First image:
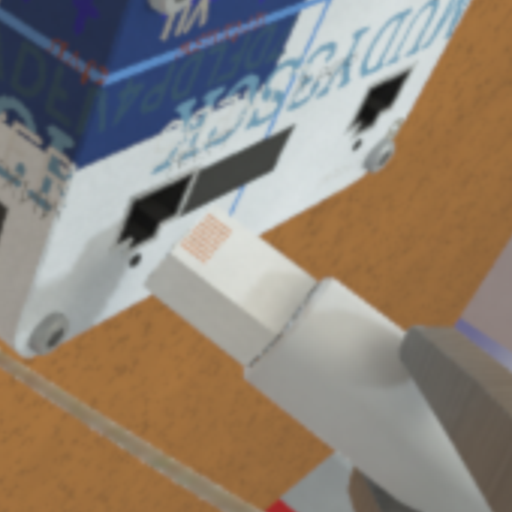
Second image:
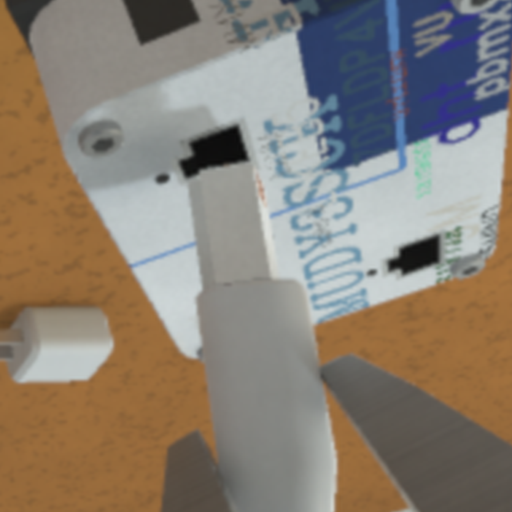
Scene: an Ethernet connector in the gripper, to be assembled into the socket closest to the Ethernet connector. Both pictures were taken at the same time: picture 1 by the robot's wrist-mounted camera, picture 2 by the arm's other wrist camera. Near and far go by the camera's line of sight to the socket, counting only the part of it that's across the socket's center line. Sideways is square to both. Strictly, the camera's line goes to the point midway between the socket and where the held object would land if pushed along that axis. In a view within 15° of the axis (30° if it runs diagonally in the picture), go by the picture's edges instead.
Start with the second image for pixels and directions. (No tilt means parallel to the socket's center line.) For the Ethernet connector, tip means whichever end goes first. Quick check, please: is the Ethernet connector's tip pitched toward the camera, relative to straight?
Yes

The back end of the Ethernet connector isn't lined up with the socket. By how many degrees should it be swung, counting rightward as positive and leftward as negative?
+13°

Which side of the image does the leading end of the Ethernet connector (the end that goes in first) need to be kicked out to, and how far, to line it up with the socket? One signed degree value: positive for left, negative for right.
13°

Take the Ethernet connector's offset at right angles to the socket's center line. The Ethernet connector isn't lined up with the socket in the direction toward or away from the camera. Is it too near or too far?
Too near

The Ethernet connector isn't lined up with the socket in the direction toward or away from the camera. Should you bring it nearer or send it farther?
Farther
